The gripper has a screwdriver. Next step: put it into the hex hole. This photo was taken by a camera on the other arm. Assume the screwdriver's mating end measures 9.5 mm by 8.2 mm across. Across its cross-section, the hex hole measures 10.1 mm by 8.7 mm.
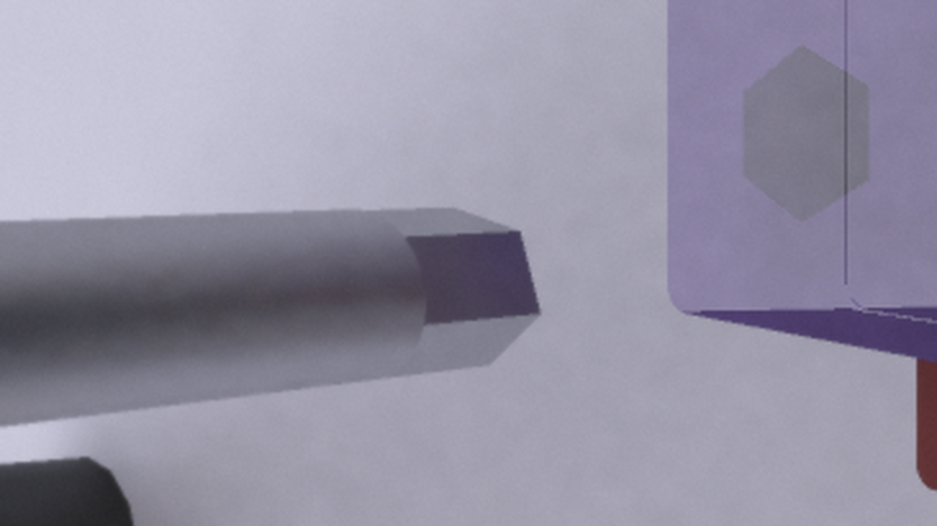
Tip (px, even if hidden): [477, 284]
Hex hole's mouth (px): [801, 133]
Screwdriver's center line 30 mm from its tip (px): [56, 318]
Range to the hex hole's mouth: 8.5 cm
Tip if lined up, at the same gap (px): [535, 133]
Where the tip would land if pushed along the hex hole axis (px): [725, 280]

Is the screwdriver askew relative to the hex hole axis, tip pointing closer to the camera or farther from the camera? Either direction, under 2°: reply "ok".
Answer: Farther

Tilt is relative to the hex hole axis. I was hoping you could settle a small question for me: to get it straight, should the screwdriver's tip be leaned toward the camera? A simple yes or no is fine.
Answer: Yes

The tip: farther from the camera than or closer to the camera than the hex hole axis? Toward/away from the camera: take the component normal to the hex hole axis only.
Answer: Farther

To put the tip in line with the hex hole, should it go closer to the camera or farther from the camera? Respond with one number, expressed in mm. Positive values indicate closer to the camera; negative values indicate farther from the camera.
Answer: 6.3

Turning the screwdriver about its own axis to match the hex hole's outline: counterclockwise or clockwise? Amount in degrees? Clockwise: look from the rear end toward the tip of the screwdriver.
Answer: Clockwise, 16°

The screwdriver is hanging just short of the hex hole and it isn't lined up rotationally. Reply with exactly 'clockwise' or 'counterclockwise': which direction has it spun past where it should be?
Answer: counterclockwise
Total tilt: 21°
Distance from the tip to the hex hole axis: 10.7 mm
